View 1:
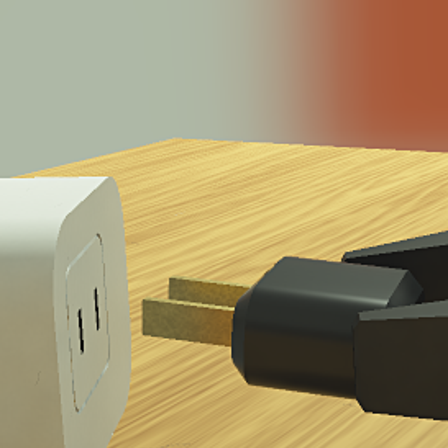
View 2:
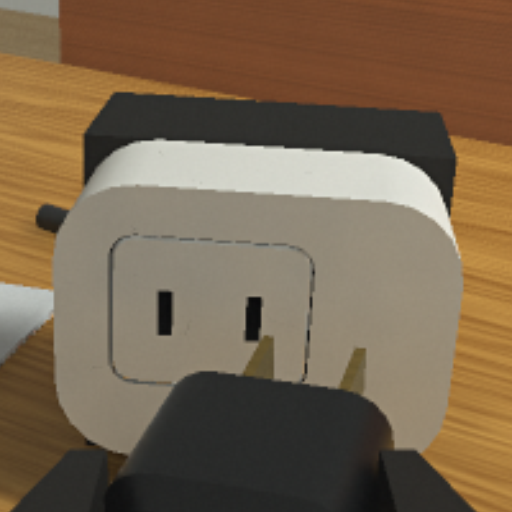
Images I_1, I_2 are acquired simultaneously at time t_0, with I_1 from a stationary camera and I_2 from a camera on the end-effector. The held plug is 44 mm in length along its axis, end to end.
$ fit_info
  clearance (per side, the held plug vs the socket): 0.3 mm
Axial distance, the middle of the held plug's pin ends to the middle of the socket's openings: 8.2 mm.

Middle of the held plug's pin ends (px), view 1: (156, 304)
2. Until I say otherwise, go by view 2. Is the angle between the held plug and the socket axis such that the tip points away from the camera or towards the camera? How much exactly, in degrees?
5.8° towards
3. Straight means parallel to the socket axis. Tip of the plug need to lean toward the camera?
No
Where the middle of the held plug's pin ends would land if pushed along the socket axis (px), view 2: (315, 335)
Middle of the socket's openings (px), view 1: (89, 320)
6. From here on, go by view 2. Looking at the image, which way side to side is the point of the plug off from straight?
Right
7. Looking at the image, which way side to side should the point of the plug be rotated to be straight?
Left
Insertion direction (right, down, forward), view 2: [0.07, -0.40, 0.92]
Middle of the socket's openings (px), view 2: (209, 316)
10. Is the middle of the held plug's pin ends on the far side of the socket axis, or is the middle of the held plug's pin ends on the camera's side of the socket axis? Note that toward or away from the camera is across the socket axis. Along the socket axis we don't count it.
Far side
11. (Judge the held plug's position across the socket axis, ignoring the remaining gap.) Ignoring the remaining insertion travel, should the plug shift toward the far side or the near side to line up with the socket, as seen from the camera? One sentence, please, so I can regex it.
It should shift toward the near side.
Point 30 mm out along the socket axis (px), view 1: (279, 316)
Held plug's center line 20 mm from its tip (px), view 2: (277, 441)
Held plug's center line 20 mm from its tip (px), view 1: (269, 318)
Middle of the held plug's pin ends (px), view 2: (314, 360)
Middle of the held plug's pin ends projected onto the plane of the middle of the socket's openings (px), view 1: (107, 305)
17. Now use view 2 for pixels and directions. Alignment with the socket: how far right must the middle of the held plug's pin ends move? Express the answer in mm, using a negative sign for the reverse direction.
-15
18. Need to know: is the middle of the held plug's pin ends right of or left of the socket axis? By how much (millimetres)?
15 mm right
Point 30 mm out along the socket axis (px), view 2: (185, 418)
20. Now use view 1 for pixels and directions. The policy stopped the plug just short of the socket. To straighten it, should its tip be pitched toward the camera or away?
Its tip should be pitched toward the camera.
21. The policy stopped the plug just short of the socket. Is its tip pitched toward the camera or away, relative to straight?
Its tip is pitched away from the camera.
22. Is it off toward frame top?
Yes
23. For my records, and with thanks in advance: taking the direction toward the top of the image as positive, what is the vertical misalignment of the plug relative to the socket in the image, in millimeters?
+2 mm
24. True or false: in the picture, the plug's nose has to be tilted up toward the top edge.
False
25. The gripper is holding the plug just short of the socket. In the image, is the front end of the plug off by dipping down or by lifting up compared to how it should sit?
up
